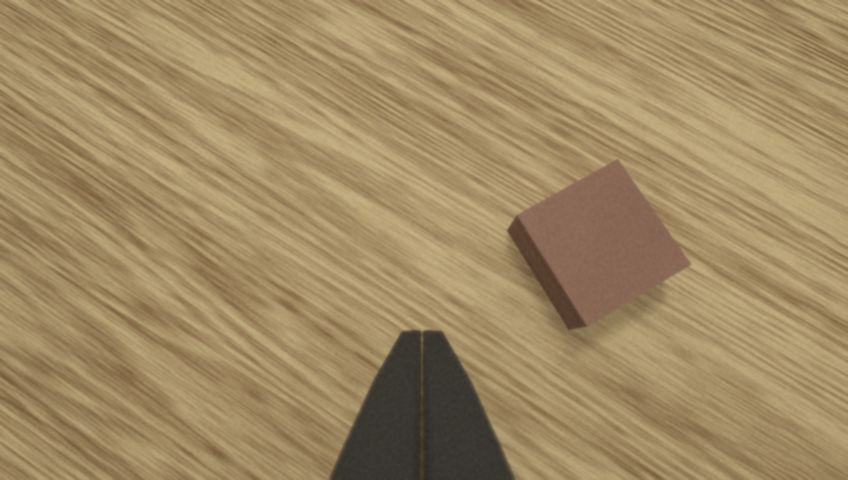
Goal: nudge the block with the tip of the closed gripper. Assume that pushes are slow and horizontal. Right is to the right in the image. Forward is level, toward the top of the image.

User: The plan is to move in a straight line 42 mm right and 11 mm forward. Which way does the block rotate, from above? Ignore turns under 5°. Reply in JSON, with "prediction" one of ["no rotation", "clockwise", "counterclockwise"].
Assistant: {"prediction": "counterclockwise"}
